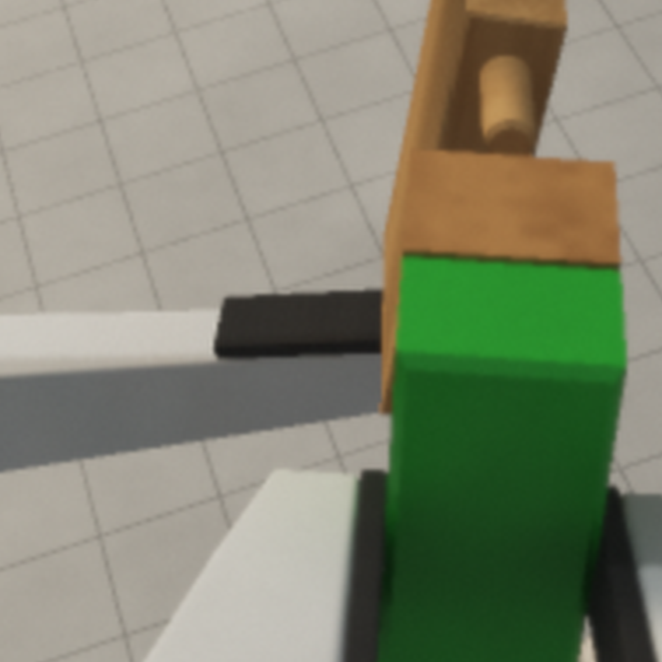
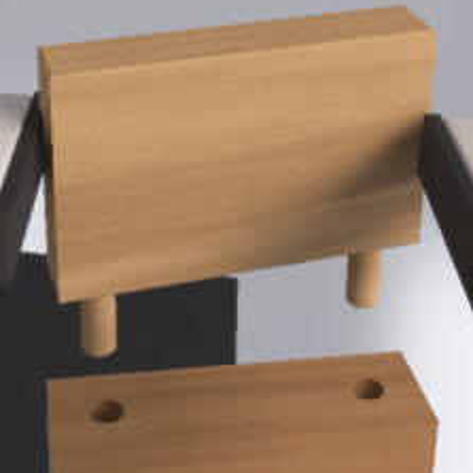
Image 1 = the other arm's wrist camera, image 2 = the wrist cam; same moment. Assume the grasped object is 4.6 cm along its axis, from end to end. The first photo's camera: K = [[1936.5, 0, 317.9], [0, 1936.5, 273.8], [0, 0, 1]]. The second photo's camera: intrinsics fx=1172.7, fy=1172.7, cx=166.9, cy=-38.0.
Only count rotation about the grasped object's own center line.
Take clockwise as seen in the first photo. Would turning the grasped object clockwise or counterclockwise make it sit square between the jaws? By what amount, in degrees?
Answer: 17° counterclockwise
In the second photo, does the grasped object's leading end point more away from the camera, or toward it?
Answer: Away
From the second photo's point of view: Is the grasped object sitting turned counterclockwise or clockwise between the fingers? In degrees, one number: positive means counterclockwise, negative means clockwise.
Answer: 17
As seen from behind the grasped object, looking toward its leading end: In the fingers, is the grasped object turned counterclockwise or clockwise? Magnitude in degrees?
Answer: 17° counterclockwise
